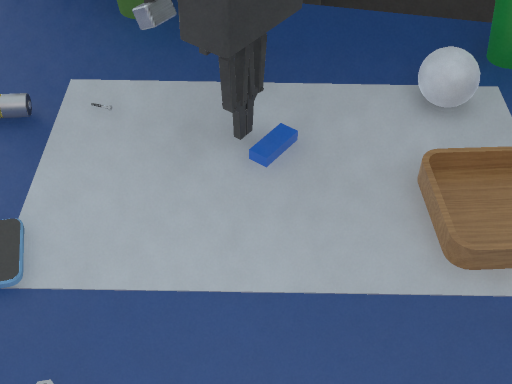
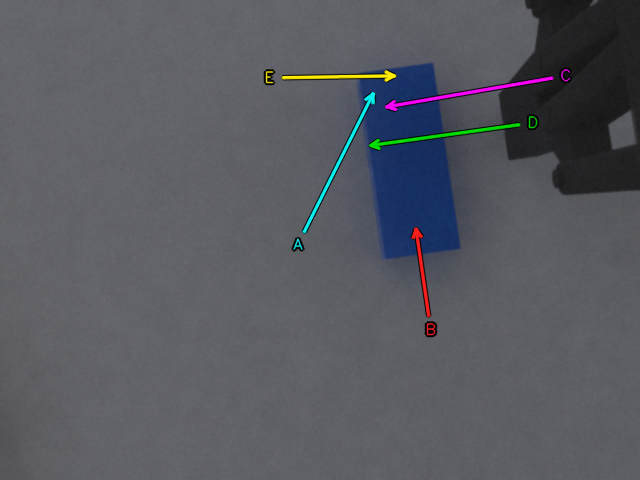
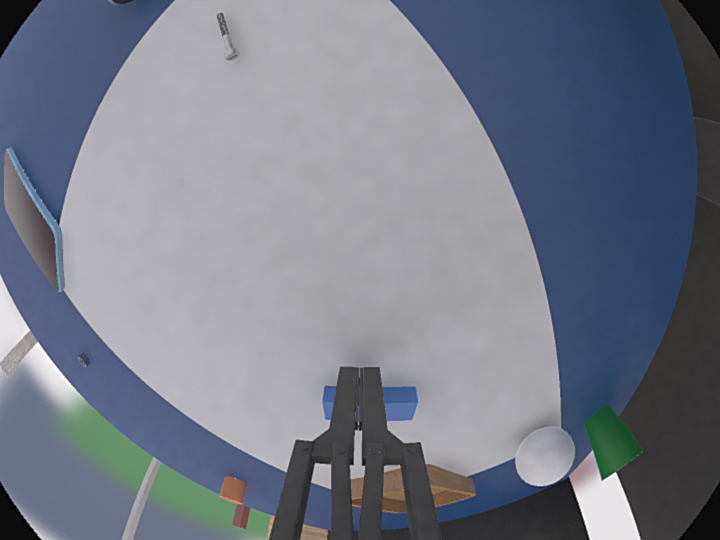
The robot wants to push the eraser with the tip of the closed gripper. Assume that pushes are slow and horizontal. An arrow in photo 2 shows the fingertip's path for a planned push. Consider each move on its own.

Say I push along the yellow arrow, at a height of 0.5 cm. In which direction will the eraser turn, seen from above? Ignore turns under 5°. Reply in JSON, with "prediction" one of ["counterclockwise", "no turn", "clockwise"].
{"prediction": "clockwise"}

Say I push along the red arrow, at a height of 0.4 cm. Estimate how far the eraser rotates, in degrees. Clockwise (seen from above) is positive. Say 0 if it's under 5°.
0
